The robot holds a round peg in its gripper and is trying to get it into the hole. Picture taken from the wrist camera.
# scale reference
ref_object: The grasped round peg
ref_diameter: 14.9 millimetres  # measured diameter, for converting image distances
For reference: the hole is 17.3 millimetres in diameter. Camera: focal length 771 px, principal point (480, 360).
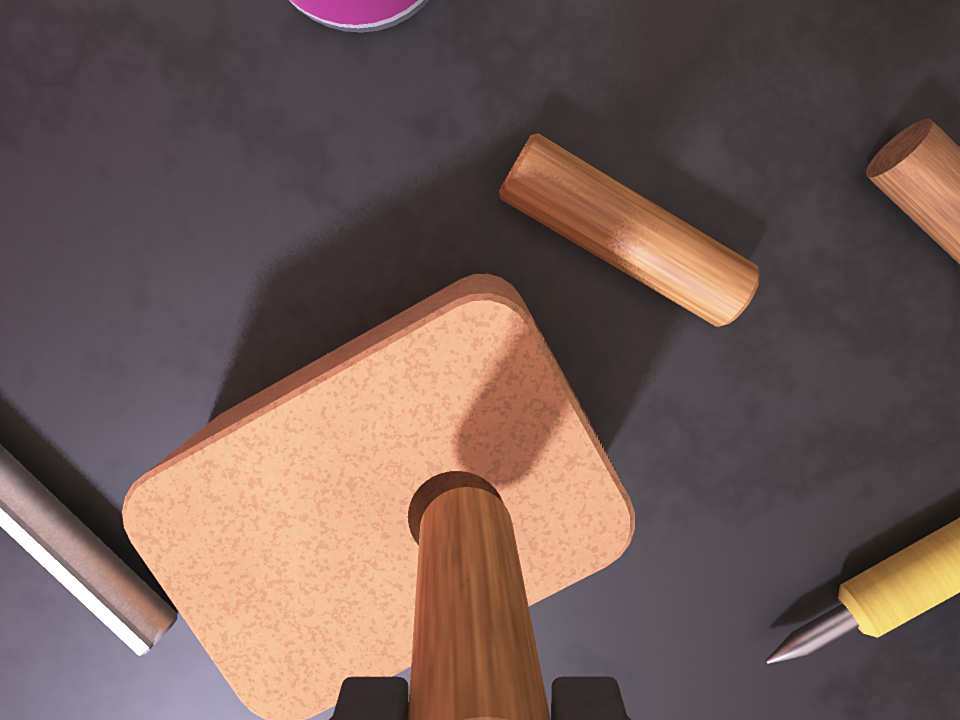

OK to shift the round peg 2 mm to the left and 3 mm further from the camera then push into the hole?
Not yet. Swing the round peg's back end 3° to the left and 3° nearer to the camera, pivoting on its tip. Then make that move, and push it straight in.
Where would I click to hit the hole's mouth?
(456, 517)
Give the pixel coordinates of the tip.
(466, 527)
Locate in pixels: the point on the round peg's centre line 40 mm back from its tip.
(476, 689)
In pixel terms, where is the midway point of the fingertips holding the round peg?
(480, 705)
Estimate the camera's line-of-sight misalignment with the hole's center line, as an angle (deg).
23°
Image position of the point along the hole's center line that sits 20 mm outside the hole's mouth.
(452, 569)
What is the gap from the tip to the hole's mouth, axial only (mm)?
11 mm
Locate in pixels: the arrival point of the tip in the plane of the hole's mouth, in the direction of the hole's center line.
(467, 502)
